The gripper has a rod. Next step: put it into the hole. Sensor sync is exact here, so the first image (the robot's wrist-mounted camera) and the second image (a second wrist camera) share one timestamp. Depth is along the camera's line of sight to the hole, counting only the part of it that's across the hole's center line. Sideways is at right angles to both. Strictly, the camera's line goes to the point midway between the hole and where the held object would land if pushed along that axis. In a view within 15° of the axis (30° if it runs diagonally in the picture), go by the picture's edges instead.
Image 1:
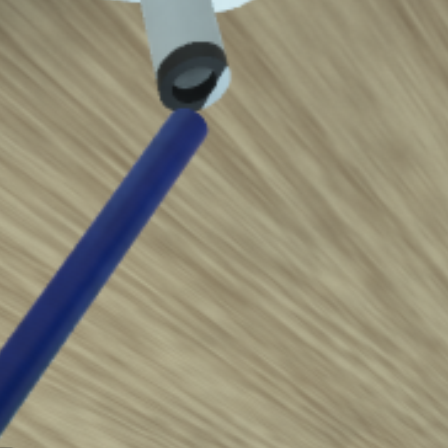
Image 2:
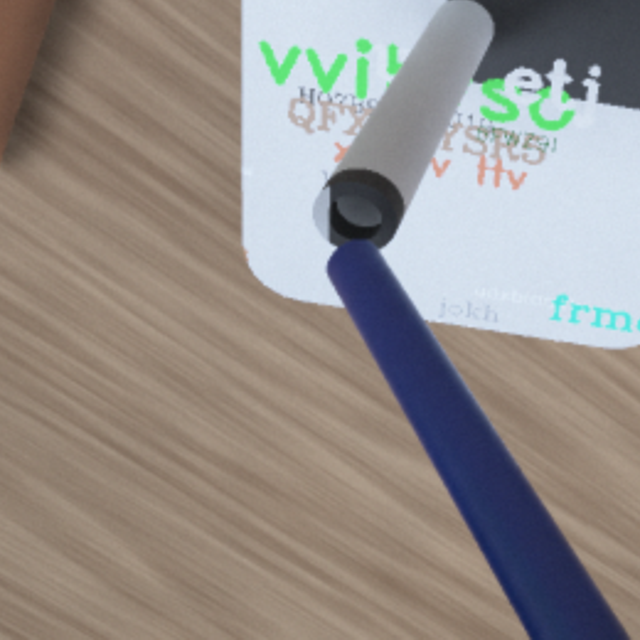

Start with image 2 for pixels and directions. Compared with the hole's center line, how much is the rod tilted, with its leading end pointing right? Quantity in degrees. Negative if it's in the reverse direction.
-30
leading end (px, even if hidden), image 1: (189, 124)
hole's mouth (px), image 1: (194, 85)
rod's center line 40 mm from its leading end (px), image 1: (12, 374)
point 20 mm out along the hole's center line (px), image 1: (224, 219)
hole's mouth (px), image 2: (355, 218)
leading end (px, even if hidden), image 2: (352, 260)
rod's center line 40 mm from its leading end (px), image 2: (547, 584)
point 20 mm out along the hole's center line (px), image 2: (275, 359)
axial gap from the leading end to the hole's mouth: 6 mm
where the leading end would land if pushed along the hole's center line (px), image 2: (373, 220)
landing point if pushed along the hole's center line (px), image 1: (180, 84)

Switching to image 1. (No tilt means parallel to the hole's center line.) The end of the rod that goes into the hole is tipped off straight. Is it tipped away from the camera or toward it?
away

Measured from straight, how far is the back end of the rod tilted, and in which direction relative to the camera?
17°, toward the camera

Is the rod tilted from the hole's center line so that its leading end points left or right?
right
